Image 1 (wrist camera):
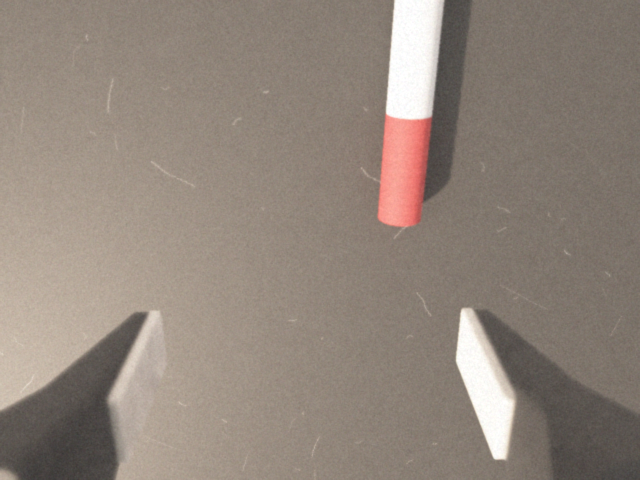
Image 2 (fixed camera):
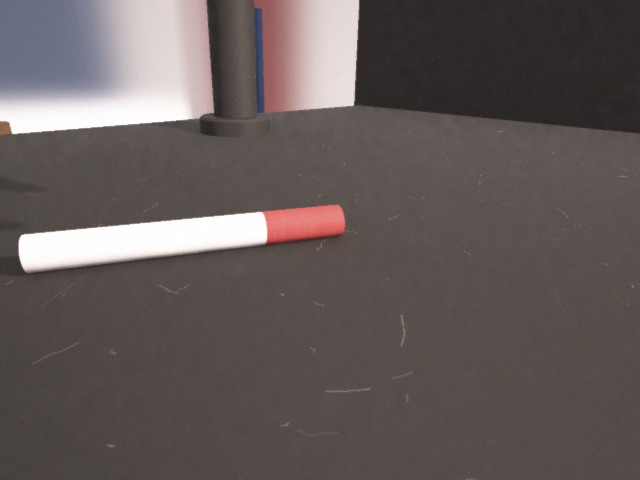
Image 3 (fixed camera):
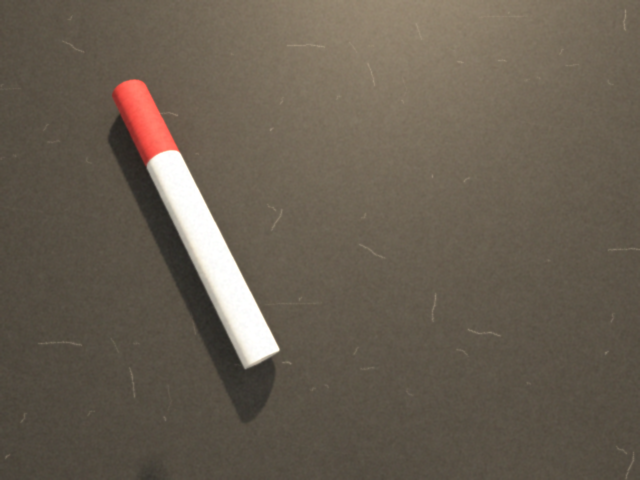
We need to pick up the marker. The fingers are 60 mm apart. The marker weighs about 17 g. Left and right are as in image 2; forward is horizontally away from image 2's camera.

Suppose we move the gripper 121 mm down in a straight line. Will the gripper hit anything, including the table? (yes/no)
yes
